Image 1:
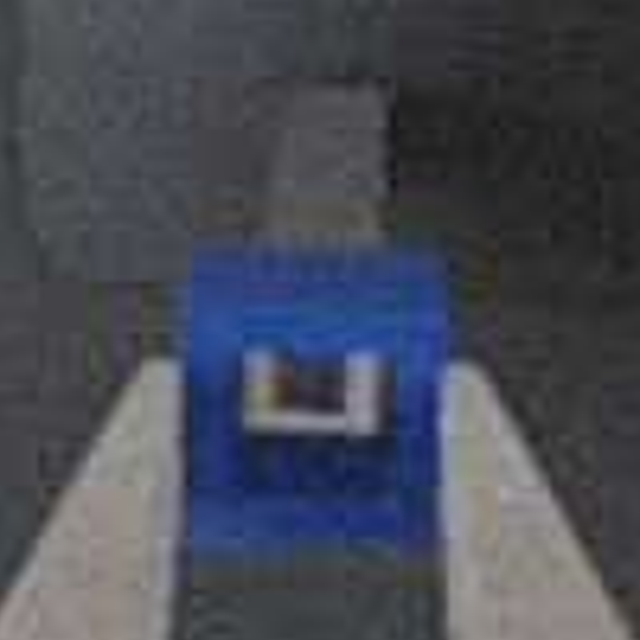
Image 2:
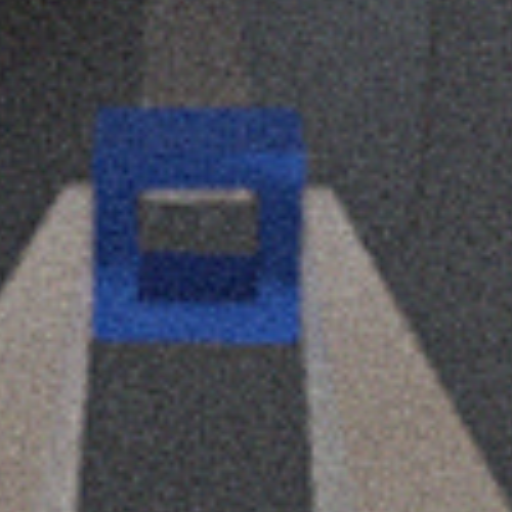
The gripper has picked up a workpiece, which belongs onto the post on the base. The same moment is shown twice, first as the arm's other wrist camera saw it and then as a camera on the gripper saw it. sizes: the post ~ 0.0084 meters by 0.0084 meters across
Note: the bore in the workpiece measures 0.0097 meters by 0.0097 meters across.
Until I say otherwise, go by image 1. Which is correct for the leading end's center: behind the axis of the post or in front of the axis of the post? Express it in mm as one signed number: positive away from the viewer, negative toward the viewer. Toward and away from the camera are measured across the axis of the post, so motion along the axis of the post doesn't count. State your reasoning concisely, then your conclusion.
Image 1: leading end at [311, 362], post at [311, 381]
Image 2: leading end at [197, 198], post at [198, 163]
Let g be the gap along the axis, d the offset away from image 1's camera, and s the offset to the right in image 1
s ≈ -0.1 mm
In image 1 it looks -1.2 mm out along the axis: 0.39 g + 0.92 d = -1.2
In image 2 it looks 2.8 mm out along the axis: 0.44 g - 0.89 d - 0.13 s = 2.8
Solving: g = 2.0 mm, d = -2.1 mm
Answer: -2.1
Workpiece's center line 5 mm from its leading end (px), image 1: [311, 395]
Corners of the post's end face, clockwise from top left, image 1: [275, 346], [349, 348], [346, 416], [274, 413]
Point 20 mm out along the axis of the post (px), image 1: [298, 512]
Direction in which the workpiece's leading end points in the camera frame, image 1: [-0.03, -0.35, 0.94]
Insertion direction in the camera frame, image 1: [0.01, -0.31, 0.95]
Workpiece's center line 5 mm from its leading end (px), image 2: [197, 225]
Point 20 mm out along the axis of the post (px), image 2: [206, 284]
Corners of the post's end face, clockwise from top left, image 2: [169, 136], [228, 137], [226, 190], [168, 189]
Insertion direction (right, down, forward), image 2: [-0.06, -0.38, 0.92]
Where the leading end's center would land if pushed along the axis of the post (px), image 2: [197, 187]
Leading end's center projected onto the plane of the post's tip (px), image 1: [312, 350]
